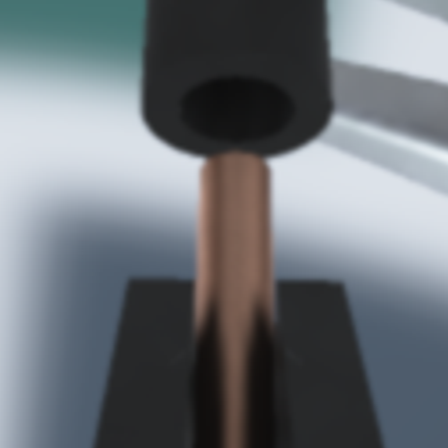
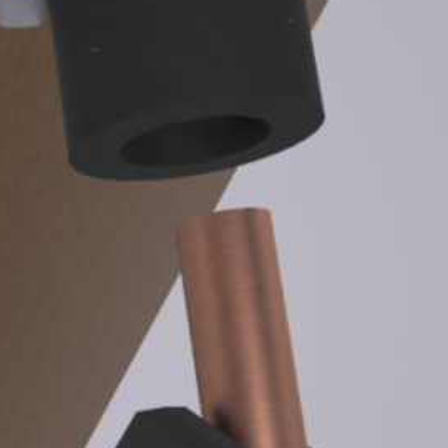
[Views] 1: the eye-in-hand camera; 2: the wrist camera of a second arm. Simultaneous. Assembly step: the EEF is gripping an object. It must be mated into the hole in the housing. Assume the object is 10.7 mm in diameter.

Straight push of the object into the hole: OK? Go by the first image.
Yes. It's lined up and straight, so slide it straight in.
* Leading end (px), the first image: (235, 172)
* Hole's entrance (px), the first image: (236, 110)
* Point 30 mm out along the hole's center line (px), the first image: (236, 294)
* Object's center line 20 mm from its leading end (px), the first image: (234, 297)
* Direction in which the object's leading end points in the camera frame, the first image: [0.02, -0.89, 0.46]
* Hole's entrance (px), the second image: (194, 142)
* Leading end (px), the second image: (222, 220)
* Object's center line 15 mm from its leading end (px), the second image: (241, 352)
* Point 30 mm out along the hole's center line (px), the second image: (233, 402)
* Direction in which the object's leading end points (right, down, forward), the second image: [-0.11, -0.98, 0.15]
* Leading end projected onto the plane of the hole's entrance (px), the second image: (209, 138)
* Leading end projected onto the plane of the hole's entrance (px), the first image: (235, 117)
